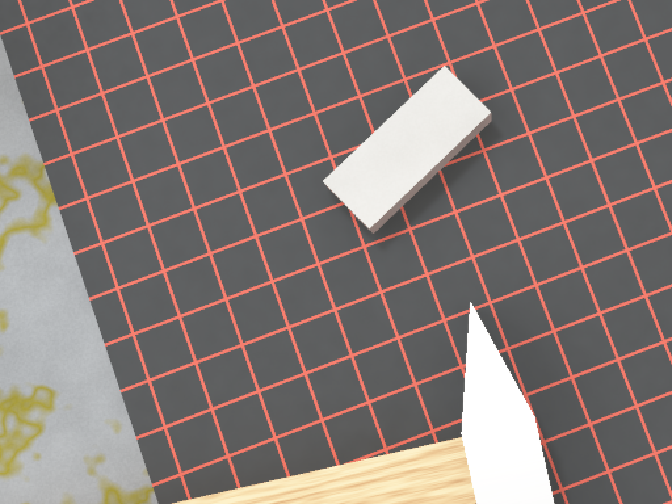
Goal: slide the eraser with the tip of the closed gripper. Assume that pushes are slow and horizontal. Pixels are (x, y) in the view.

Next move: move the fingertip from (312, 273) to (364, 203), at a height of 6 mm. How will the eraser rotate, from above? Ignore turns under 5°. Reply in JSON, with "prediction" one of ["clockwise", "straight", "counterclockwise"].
{"prediction": "straight"}

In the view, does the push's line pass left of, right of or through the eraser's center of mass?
Through it

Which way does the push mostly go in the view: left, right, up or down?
up
